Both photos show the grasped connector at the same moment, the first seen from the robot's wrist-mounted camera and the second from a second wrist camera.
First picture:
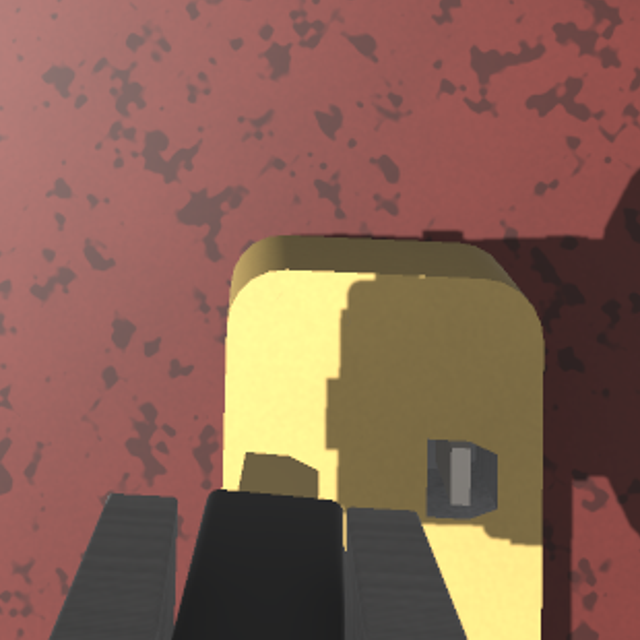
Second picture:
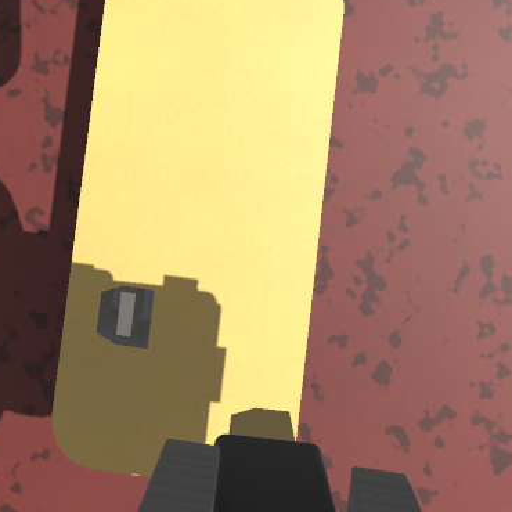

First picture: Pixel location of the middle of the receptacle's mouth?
(462, 480)

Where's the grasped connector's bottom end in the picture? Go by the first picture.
(281, 495)

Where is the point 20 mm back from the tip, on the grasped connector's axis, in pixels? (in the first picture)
(267, 619)

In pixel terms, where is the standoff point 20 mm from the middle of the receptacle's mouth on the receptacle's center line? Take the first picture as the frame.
(501, 580)

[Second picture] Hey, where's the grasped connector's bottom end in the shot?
(257, 439)

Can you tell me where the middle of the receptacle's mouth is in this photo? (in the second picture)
(124, 315)

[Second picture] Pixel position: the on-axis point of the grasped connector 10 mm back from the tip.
(261, 483)

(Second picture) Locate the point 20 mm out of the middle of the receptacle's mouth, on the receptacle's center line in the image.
(96, 369)

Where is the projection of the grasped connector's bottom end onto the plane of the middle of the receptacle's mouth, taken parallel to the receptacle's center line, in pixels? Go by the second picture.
(260, 378)

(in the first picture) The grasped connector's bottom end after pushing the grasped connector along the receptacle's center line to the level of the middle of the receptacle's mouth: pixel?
(278, 414)

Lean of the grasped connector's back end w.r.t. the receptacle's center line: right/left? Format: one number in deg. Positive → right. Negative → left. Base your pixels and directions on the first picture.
-4

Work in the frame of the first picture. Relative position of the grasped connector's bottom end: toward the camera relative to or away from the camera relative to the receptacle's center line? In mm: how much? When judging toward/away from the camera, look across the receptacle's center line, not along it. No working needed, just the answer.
Toward, 11.2 mm

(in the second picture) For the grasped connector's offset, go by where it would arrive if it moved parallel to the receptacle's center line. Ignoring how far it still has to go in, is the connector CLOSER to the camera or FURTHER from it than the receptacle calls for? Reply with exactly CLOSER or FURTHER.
FURTHER

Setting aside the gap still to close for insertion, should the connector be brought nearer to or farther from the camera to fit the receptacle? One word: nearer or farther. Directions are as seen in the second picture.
nearer
